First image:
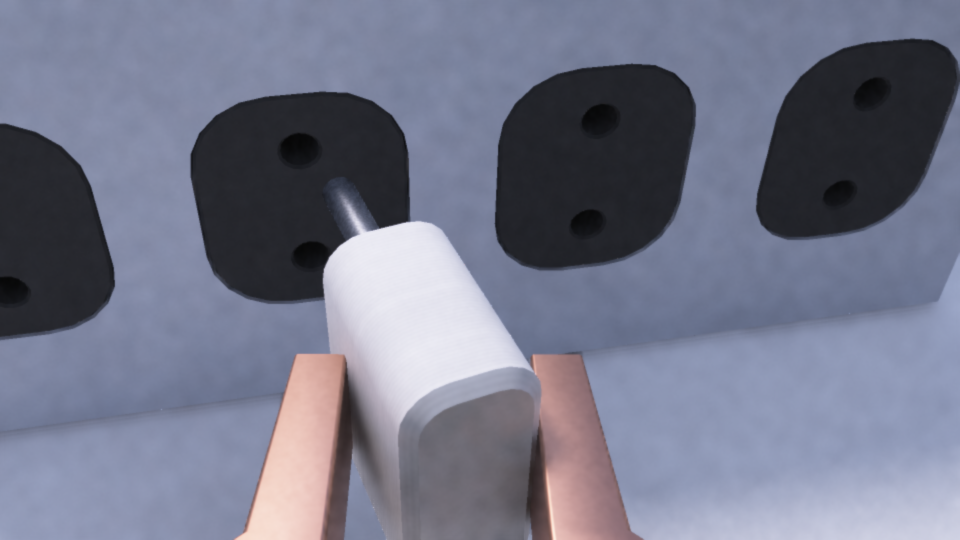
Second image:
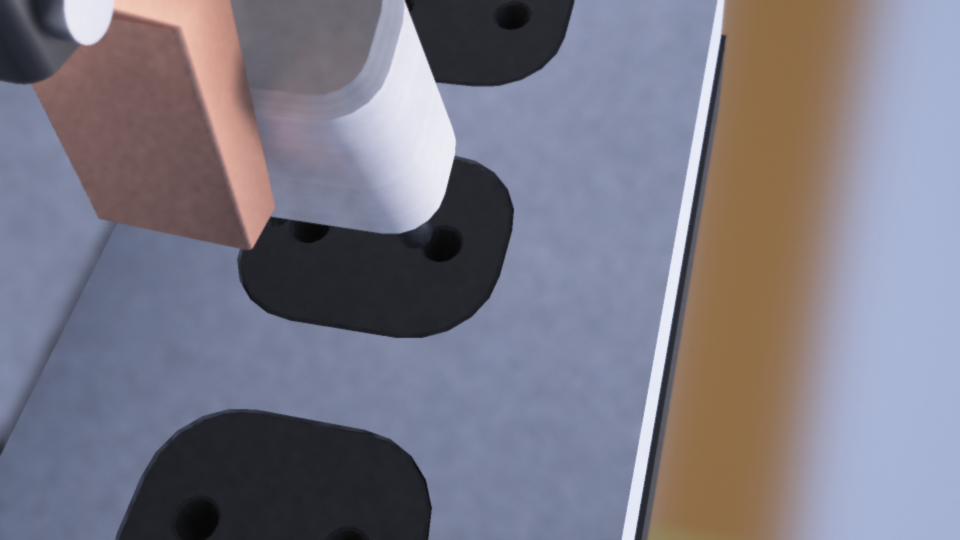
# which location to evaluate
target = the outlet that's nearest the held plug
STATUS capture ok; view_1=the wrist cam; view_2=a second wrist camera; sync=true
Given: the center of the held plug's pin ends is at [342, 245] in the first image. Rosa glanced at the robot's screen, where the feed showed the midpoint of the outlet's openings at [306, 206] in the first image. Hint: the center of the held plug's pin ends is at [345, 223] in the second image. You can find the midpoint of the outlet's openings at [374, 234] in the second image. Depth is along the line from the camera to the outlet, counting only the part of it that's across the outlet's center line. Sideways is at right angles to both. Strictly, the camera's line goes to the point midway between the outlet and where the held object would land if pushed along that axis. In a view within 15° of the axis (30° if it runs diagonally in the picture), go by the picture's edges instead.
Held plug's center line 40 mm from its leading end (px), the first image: [452, 457]
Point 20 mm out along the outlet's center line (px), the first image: [319, 301]
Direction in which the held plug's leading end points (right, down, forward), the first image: [-0.40, -0.60, 0.69]
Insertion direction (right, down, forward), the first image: [-0.21, -0.65, 0.73]
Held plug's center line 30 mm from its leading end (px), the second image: [264, 108]
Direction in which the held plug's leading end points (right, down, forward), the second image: [0.15, 0.34, 0.93]
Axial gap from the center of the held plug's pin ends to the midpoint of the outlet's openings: 8.6 mm
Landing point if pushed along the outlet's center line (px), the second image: [360, 258]
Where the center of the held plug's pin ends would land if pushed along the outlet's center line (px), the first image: [335, 207]
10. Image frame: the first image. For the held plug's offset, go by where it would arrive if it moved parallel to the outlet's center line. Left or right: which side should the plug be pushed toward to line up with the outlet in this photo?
left
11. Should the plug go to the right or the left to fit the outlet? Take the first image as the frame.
It should go to the left.
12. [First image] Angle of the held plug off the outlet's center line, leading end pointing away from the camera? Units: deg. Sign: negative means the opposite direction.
1
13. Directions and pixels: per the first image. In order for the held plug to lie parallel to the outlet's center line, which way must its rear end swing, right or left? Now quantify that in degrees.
Left, 11°
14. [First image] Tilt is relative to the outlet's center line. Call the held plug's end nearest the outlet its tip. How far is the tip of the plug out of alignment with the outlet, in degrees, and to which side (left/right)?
11 degrees, left
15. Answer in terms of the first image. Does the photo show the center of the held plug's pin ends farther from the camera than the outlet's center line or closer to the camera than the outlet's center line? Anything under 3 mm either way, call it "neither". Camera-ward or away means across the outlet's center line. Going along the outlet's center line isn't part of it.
neither
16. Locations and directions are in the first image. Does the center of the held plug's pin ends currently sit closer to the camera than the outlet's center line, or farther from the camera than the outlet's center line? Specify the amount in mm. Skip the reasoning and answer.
Farther, 0.9 mm
